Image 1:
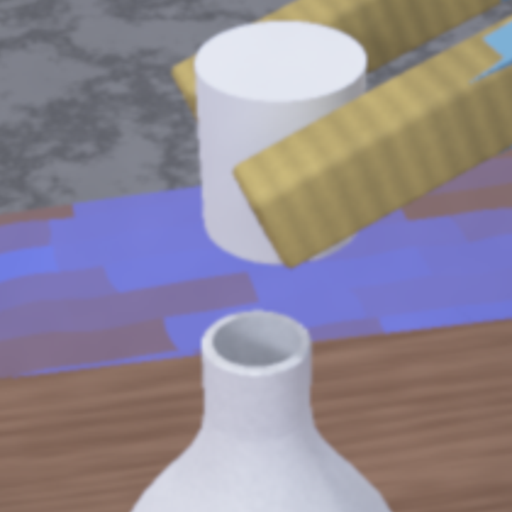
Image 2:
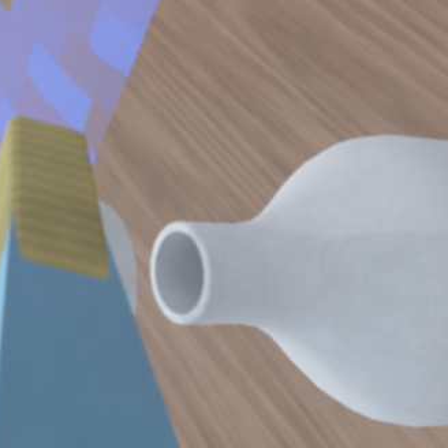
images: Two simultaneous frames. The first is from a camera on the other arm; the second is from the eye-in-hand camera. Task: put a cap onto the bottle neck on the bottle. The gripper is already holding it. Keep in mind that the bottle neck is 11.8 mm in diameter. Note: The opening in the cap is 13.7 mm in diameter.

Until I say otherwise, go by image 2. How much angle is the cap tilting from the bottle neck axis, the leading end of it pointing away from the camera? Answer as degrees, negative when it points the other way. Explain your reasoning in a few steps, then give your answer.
If it were straight, the cap would be seen about 57° from end-on
It's seen about 61° from end-on
Its tail end leans 61 - 57 = 4° away from the camera, so its leading end points towards the camera
Final answer: -4

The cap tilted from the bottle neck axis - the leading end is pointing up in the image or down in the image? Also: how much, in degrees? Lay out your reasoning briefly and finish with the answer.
Leading end at (101, 277)
10 mm back along its center line: (18, 280)
If it were straight, that would be at (21, 277)
The difference has a component of 3.9 px down in the image
At about 9.93 px/mm, that's 3.9 / 9.93 = 0.4 mm
Its tail end leans asin(0.4 / 10) = 2° that way, so its leading end points up in the image
Final answer: up, 2°

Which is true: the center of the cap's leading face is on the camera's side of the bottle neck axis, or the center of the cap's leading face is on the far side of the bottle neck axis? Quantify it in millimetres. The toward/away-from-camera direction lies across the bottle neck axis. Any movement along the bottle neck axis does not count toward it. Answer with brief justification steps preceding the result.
Image 2: leading end at (101, 277), bottle neck at (178, 272)
Image 1: leading end at (283, 219), bottle neck at (256, 340)
Let g be the gap along the axis, d the offset away from image 2's camera, and s the offset downward in image 2
s ≈ 0.6 mm
In image 2 it looks 8.5 mm out along the axis: 0.79 g + 0.61 d = 8.5
In image 1 it looks 12.6 mm out along the axis: 0.82 g - 0.44 d - 0.37 s = 12.6
Solving: g = 13.6 mm, d = -3.7 mm
Final answer: camera's side, 3.7 mm
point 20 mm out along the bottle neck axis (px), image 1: (254, 176)
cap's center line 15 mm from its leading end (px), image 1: (280, 93)
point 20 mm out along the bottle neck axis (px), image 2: (34, 271)
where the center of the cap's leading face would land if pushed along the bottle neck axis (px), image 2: (198, 278)
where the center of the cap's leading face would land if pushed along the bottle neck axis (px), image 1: (282, 326)
